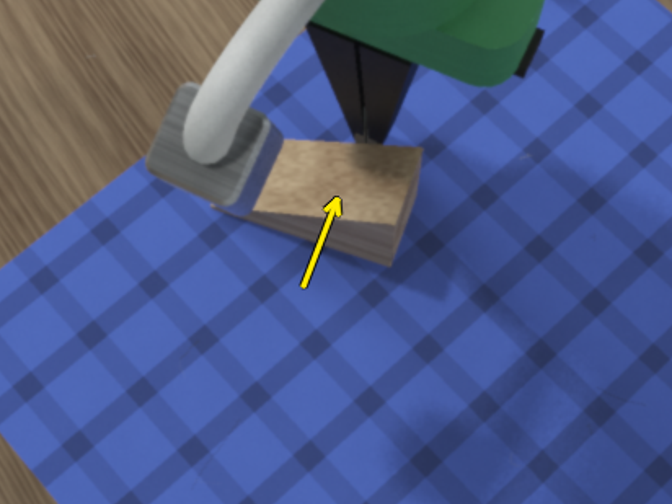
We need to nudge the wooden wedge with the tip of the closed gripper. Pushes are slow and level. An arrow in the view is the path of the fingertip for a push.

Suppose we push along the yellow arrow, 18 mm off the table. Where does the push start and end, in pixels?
From (303, 285) to (337, 199)

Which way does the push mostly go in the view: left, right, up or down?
up

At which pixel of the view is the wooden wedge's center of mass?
(339, 195)

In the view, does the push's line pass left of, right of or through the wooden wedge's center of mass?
Through it

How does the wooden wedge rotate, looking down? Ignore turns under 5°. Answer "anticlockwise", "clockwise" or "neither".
neither
